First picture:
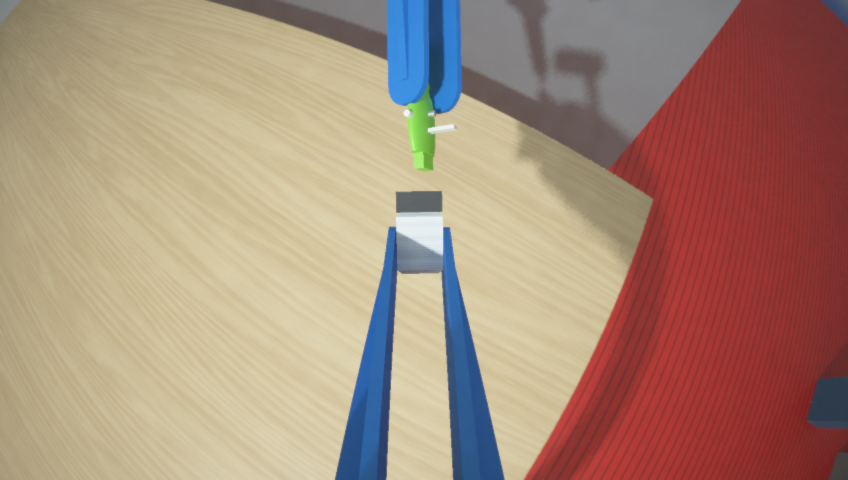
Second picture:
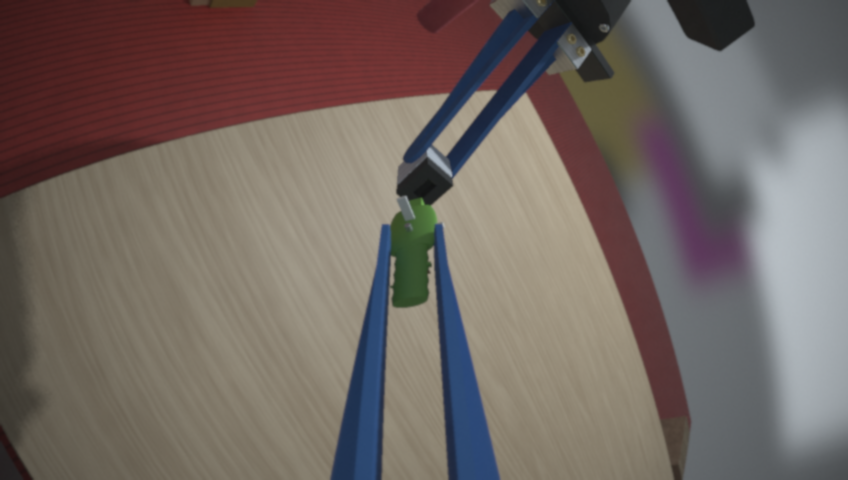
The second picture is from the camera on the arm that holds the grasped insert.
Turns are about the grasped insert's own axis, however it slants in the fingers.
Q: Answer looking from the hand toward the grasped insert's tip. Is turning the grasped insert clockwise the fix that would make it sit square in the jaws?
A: Yes
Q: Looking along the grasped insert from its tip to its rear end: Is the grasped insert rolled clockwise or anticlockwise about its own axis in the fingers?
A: Clockwise
